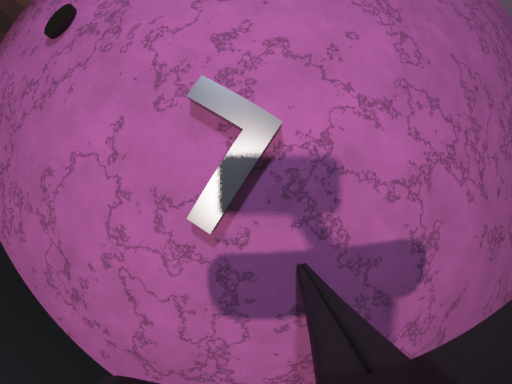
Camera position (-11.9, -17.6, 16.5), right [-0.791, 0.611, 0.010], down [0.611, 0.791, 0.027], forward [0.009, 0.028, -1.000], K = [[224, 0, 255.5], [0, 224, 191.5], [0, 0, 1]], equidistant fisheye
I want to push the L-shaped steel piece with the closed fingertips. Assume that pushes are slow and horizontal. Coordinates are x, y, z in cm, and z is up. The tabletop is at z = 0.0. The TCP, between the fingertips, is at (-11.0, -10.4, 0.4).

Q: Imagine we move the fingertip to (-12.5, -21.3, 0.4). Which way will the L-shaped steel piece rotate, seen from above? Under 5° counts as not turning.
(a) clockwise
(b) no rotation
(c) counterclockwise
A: b

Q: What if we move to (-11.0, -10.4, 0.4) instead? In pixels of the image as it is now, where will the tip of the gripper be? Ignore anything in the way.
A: (301, 268)

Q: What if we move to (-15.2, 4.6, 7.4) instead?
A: (443, 370)

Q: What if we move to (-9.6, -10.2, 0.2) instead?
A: (288, 279)

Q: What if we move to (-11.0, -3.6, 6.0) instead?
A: (368, 358)

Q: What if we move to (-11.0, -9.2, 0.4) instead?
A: (309, 278)
